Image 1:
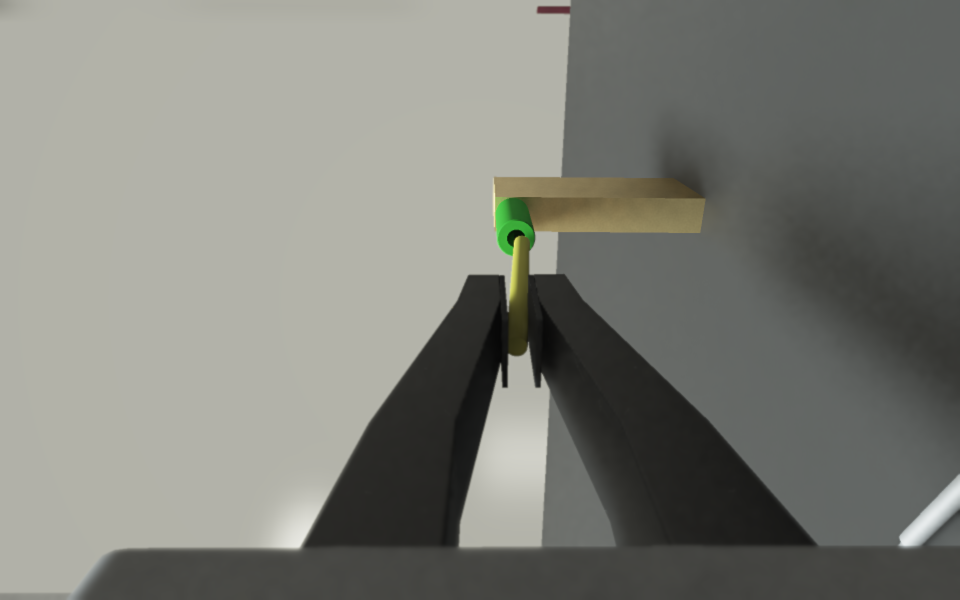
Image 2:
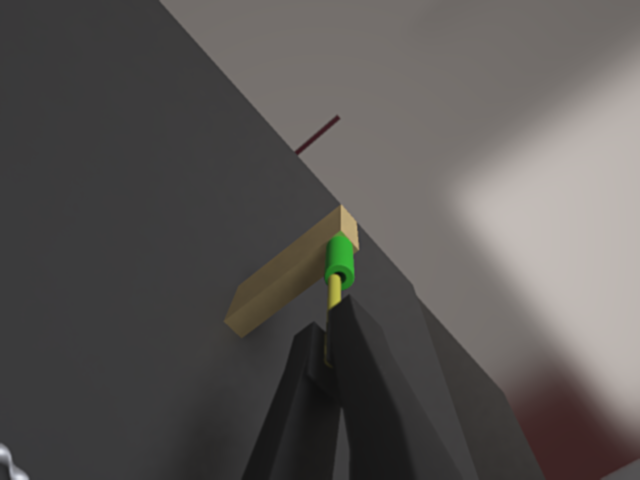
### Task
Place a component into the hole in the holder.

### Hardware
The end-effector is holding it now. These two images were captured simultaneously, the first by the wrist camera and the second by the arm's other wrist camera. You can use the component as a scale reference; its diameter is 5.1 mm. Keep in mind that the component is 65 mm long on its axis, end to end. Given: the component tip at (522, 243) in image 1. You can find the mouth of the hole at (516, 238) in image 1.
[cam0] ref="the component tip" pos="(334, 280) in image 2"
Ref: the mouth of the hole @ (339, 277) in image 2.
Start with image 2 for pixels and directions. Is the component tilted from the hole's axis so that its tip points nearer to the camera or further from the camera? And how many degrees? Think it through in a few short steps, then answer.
Tip at (334, 280)
20 mm back along its center line: (333, 299)
If it were straight, that would be at (333, 304)
The difference has a component of 4.8 px nearer to the camera
At about 2.31 px/mm, that's 4.8 / 2.31 = 2.1 mm
Its tail end leans asin(2.1 / 20) = 6° that way, so its tip points further from the camera
Answer: further, 6 degrees
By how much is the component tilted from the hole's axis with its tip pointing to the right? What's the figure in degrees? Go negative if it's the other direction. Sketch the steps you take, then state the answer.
Tip at (334, 280)
20 mm back along its center line: (333, 299)
If it were straight, that would be at (333, 304)
The difference has a component of 0.4 px to the right
At about 2.63 px/mm, that's 0.4 / 2.63 = 0.2 mm
Its tail end leans asin(0.2 / 20) = 1° that way, so its tip points to the left
Answer: -1
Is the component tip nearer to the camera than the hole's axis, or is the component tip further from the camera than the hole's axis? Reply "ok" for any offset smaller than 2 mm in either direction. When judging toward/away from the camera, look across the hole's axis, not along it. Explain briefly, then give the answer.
Image 2: tip at (334, 280), hole at (339, 277)
Image 1: tip at (522, 243), hole at (516, 238)
Let g be the gap along the axis, d the offset away from image 2's camera, and s the offset to the right in image 2
s ≈ -2.1 mm
In image 2 it looks 1.1 mm out along the axis: 0.45 g + 0.9 d + 0.01 s = 1.1
In image 1 it looks 1.8 mm out along the axis: 0.29 g - 0.6 d - 0.75 s = 1.8
Solving: g = 1.6 mm, d = 0.4 mm
Answer: ok
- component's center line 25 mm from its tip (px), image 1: (520, 274)
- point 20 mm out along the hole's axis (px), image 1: (519, 257)
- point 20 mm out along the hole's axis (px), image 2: (338, 301)
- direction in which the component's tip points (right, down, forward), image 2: [0.03, -0.28, 0.96]
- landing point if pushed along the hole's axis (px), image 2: (334, 278)
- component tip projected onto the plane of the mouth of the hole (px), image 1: (521, 241)
